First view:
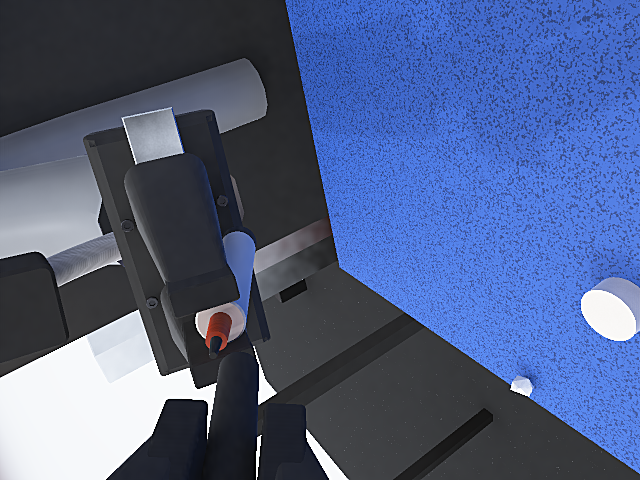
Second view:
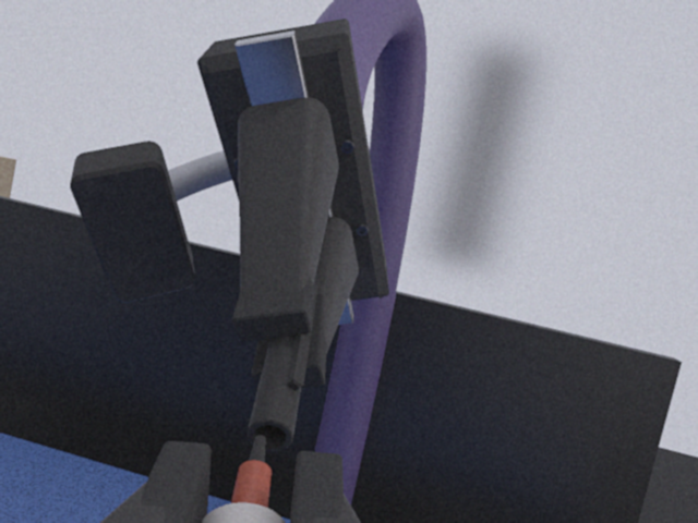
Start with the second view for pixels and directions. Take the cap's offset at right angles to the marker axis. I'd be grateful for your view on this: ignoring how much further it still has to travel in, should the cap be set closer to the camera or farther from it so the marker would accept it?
closer
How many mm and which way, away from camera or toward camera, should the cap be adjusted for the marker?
6.6 mm toward the camera.
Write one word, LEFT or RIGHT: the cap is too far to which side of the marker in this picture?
RIGHT
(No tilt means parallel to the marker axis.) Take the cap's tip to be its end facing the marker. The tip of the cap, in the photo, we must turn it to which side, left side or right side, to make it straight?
right
